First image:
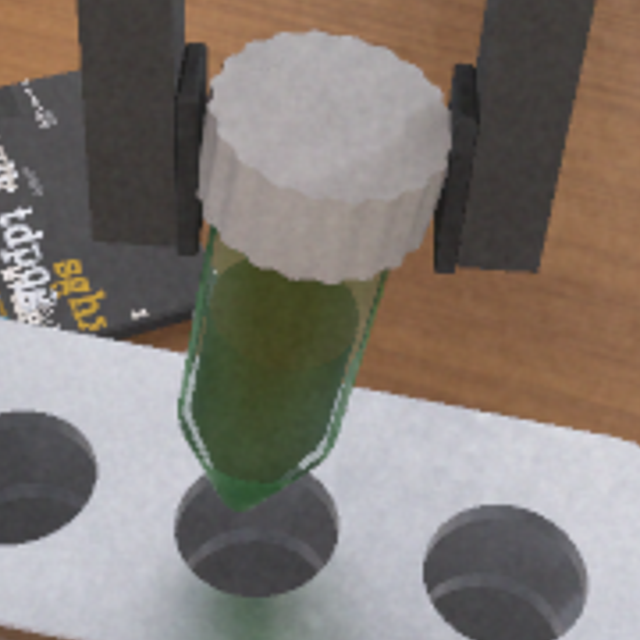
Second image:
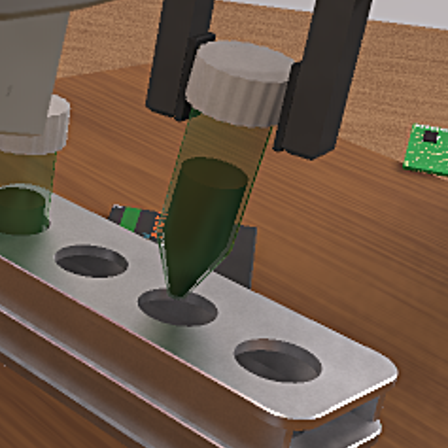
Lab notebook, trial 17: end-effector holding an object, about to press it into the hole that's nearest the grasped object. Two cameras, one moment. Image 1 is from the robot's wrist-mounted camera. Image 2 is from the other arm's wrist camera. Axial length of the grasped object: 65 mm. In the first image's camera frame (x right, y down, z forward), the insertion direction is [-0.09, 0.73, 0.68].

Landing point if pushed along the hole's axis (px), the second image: (175, 299)

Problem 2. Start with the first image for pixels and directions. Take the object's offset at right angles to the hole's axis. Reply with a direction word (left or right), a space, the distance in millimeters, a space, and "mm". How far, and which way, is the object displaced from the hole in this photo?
left 2.3 mm

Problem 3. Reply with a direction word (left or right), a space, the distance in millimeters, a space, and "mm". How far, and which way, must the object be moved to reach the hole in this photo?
right 2.3 mm

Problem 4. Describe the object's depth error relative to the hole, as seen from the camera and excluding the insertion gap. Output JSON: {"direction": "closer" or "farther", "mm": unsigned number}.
{"direction": "farther", "mm": 3.3}

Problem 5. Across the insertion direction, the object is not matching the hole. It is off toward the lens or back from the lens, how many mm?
Back from the lens, 3.3 mm.
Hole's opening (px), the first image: (257, 524)

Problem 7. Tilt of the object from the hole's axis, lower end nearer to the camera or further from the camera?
Further

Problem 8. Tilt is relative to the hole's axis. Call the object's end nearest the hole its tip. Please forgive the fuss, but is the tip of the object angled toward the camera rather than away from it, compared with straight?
No
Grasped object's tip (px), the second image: (176, 294)
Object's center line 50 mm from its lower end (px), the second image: (230, 121)
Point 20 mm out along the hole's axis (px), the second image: (190, 237)
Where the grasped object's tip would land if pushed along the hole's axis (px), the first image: (239, 501)
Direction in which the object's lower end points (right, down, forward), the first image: [-0.21, 0.70, 0.68]
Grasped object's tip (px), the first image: (239, 495)

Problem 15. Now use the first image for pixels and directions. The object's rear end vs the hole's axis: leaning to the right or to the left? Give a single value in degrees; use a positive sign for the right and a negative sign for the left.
7.0

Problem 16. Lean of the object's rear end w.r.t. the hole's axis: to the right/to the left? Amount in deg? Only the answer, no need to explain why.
Right, 7.0 deg
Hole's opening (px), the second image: (177, 306)
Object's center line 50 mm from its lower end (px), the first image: (306, 222)
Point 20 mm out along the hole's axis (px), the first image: (261, 424)
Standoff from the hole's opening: 1.4 mm

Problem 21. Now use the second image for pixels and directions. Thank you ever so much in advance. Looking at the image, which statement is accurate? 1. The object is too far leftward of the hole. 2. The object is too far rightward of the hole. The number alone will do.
1

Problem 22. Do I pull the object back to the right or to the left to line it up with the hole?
right
